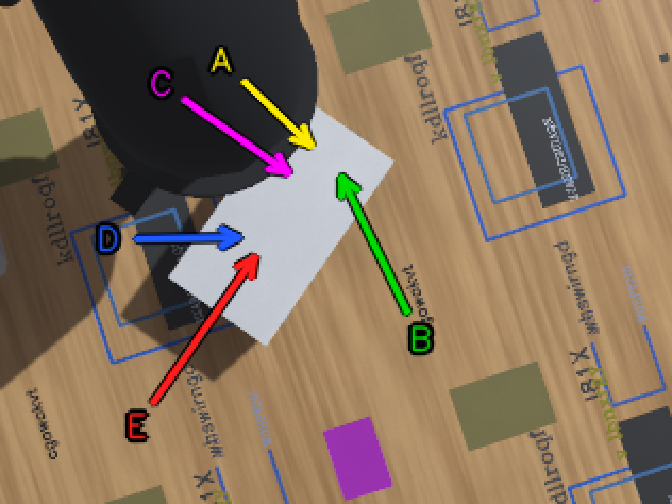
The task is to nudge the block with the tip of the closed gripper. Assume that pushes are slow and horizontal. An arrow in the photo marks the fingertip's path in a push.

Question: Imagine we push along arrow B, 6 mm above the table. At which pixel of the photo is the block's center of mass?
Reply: (280, 217)

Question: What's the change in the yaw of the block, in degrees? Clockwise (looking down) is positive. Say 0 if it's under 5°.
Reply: -28
